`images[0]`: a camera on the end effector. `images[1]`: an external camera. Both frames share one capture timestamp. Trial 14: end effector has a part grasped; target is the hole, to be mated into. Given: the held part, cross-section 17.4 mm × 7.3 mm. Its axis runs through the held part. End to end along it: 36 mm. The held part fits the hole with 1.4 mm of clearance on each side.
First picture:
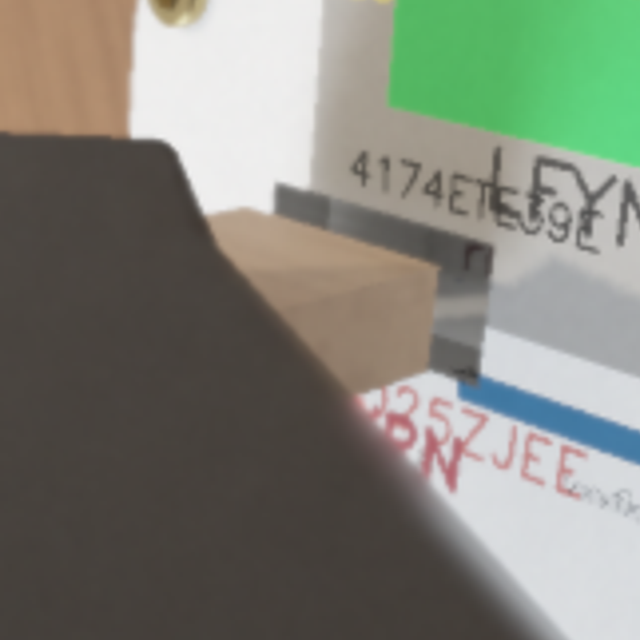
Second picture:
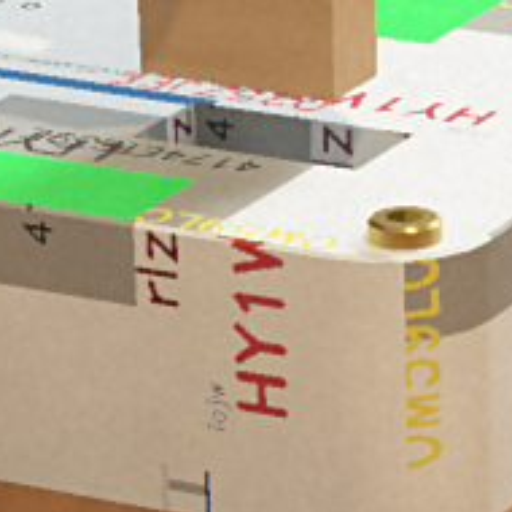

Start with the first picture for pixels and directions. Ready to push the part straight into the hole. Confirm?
Yes. It's lined up and straight, so push it straight in.
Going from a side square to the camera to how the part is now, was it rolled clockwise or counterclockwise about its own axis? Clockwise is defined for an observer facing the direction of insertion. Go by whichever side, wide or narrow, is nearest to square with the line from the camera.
clockwise
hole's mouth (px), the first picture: [372, 280]
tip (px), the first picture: [334, 285]
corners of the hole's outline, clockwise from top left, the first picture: [273, 179], [495, 245], [478, 388], [264, 310]
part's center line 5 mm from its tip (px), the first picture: [284, 298]
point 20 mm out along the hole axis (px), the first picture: [167, 334]
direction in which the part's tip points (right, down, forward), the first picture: [0.76, -0.12, 0.64]
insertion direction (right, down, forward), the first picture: [0.76, -0.12, 0.64]
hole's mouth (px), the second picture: [273, 135]
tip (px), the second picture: [258, 75]
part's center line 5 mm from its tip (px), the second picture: [257, 13]
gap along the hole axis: 5.1 mm
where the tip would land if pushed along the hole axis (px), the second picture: [260, 136]
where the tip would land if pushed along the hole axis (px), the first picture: [381, 273]
